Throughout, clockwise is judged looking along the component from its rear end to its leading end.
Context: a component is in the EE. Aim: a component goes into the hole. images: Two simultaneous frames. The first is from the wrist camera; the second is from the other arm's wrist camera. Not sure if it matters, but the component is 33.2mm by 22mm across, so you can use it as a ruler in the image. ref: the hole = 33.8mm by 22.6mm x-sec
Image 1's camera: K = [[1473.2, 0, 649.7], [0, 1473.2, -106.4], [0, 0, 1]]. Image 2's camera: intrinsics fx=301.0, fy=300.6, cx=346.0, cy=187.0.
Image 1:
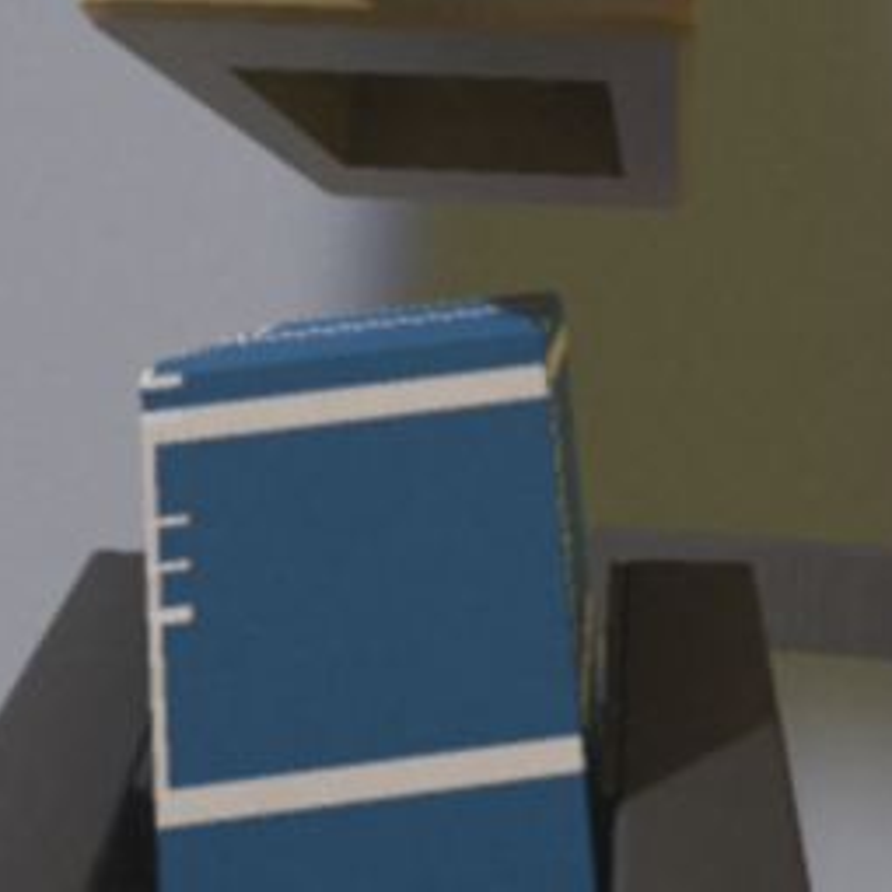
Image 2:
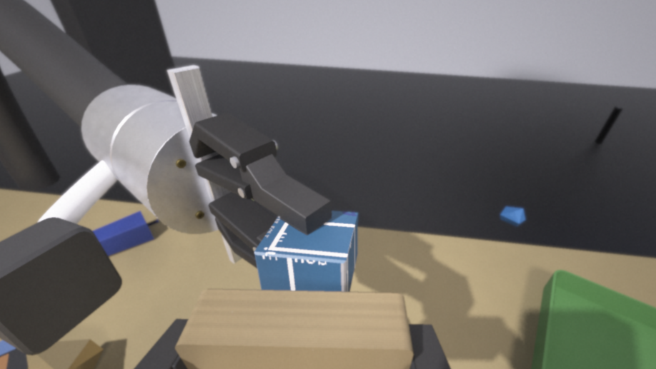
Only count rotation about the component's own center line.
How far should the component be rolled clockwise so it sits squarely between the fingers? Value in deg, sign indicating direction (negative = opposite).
-1
